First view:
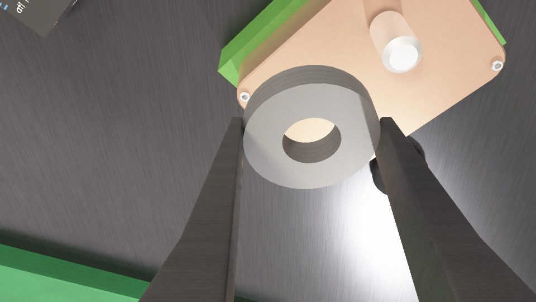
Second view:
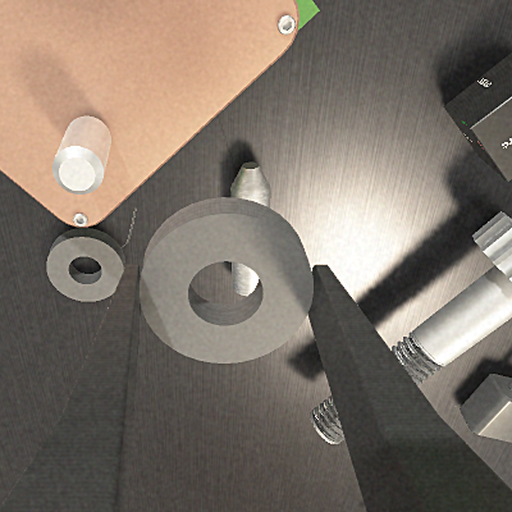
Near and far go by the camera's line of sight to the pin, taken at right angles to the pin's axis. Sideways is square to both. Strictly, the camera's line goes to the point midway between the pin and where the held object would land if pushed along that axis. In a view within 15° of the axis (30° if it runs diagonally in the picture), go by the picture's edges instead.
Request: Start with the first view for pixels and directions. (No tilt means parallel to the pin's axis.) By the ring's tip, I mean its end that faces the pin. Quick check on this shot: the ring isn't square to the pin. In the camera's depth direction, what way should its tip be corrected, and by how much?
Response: Away from the camera, 5°

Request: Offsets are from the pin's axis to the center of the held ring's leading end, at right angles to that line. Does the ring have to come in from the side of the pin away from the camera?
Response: No

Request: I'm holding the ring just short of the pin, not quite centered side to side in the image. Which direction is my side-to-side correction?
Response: Rightward.
